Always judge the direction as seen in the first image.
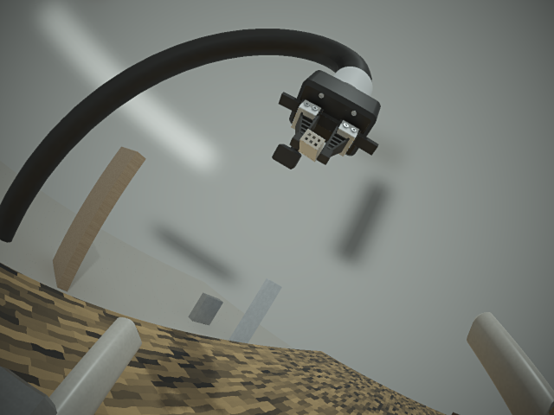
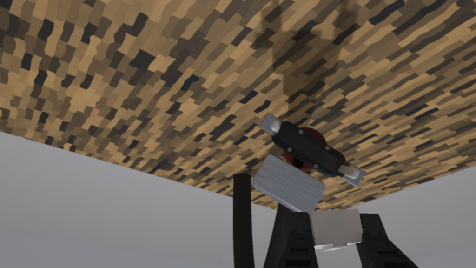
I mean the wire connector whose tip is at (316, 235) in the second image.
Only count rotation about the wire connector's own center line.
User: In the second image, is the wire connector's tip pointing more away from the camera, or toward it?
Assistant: away

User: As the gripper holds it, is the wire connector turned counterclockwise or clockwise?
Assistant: clockwise

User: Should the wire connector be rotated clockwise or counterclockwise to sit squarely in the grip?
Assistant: counterclockwise

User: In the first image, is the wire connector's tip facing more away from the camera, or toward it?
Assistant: toward
